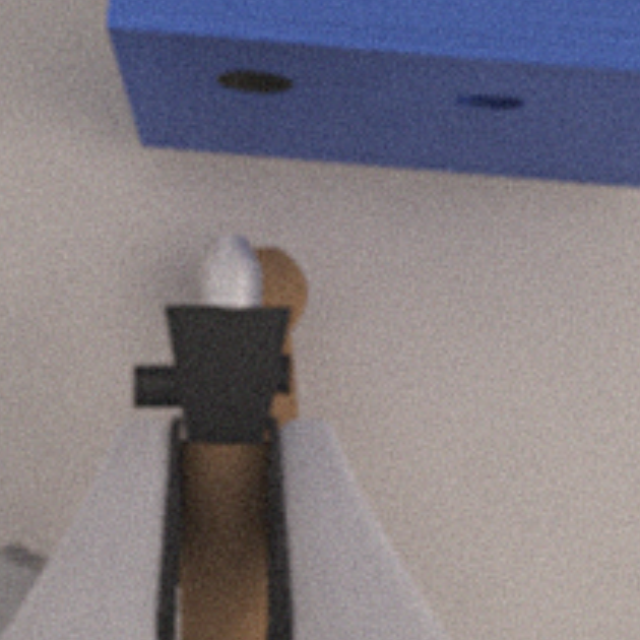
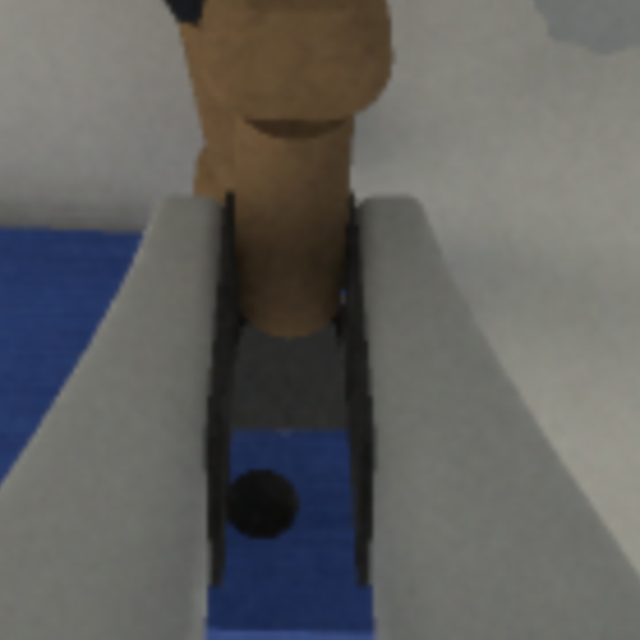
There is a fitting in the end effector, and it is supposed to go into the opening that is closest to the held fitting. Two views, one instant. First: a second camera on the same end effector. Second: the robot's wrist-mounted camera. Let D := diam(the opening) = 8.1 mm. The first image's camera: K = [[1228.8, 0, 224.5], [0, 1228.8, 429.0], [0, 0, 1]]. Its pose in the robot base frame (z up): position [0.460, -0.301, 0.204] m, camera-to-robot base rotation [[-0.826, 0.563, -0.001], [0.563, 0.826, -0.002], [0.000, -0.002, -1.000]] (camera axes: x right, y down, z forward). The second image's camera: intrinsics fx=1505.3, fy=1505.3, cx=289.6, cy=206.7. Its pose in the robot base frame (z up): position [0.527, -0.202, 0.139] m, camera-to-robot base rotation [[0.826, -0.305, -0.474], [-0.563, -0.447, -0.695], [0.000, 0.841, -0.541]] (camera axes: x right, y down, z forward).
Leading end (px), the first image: [229, 237]
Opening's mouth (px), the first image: [254, 82]
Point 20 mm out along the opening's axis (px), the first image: [238, 276]
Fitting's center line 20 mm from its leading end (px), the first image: [226, 425]
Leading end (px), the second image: [285, 418]
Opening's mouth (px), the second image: [261, 503]
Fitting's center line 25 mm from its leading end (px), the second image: [289, 271]
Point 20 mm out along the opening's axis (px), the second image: [275, 427]
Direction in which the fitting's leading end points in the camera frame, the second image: [-0.02, 0.63, 0.78]
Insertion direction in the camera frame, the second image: [-0.08, 0.54, 0.84]
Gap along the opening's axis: 15.6 mm
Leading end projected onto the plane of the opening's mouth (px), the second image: [274, 478]
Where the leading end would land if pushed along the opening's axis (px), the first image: [241, 89]

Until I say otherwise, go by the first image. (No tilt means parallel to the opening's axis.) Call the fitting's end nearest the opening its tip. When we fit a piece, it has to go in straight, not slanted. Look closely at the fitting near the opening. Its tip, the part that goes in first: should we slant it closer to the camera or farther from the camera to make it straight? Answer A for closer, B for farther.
B

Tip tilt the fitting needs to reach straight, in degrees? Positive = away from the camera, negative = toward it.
+6°

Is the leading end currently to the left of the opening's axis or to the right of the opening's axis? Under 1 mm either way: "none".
Left

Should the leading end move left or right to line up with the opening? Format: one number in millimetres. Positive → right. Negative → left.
1.3

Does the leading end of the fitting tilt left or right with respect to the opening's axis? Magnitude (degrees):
Left, 4°

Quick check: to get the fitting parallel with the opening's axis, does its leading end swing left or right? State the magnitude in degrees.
Right, 4°

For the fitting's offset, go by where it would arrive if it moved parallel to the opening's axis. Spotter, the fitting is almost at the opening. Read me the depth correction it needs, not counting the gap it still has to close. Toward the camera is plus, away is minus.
+3.0 mm
